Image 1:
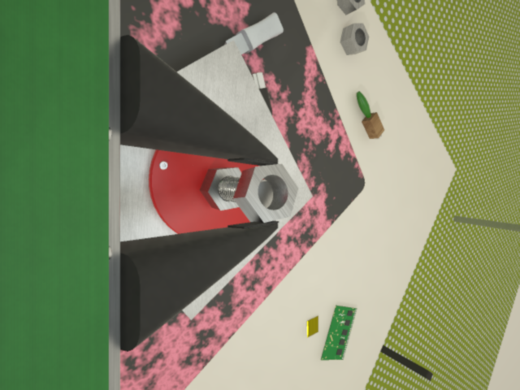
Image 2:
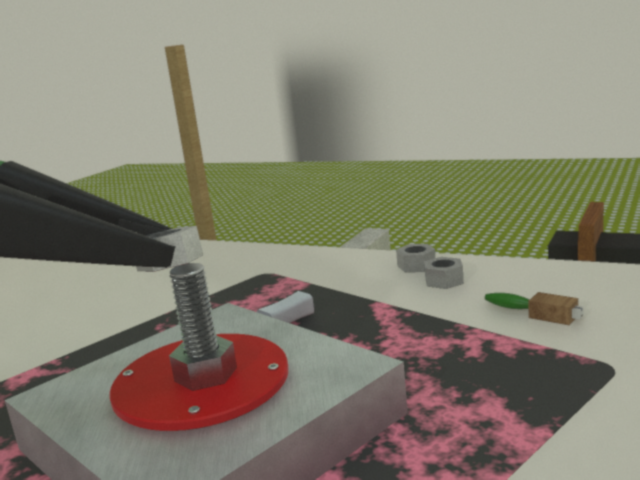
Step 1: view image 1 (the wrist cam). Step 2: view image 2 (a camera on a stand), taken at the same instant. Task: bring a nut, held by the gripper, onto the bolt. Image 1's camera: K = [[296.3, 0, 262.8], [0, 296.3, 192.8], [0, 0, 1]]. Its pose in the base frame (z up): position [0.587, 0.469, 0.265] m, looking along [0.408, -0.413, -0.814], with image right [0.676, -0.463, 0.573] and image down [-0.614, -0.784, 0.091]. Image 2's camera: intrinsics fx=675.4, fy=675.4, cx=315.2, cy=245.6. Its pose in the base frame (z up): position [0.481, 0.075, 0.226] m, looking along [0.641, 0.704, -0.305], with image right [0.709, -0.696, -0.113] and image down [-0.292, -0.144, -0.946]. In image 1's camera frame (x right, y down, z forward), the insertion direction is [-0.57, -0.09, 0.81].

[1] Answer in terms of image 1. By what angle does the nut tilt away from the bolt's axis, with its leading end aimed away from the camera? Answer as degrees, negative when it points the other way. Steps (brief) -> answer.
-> Leading end at (259, 194)
10 mm back along its center line: (267, 193)
If it were straight, that would be at (268, 195)
The difference has a component of 1.4 px closer to the camera
At about 1.34 px/mm, that's 1.4 / 1.34 = 1.0 mm
Its rear end leans asin(1.0 / 10) = 6° that way, so its leading end points farther from the camera
Answer: 6
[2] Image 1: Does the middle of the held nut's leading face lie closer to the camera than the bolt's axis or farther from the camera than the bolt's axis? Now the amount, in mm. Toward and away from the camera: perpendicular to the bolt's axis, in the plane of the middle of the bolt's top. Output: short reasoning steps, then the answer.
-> Image 1: leading end at (259, 194), bolt at (265, 194)
Image 2: leading end at (170, 263), bolt at (186, 268)
Let g be the gap along the axis, d the offset away from image 1's camera, and s the offset downward in image 1
s ≈ 0.4 mm
In image 1 it looks -4.3 mm out along the axis: 0.59 g + 0.81 d = -4.3
In image 2 it looks 4.2 mm out along the axis: 0.95 g - 0.08 d - 0.3 s = 4.2
Solving: g = 3.9 mm, d = -8.1 mm
Answer: closer, 8.1 mm
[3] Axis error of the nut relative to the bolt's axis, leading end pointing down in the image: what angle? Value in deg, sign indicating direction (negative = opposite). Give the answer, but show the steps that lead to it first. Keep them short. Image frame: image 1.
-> Leading end at (259, 194)
10 mm back along its center line: (267, 193)
If it were straight, that would be at (268, 195)
The difference has a component of 2.3 px up in the image
At about 1.66 px/mm, that's 2.3 / 1.66 = 1.4 mm
Its rear end leans asin(1.4 / 10) = 8° that way, so its leading end points down in the image
Answer: 8
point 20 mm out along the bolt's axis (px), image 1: (285, 197)
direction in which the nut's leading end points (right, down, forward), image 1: [-0.50, 0.06, 0.86]
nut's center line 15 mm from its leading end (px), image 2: (164, 237)
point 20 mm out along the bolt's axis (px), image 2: (180, 234)
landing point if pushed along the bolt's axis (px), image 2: (172, 270)
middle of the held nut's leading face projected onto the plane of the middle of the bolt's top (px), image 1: (255, 193)
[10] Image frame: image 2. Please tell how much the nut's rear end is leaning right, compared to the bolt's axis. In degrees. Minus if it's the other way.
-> -4
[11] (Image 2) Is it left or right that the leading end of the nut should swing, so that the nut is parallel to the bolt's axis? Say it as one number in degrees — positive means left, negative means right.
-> 4
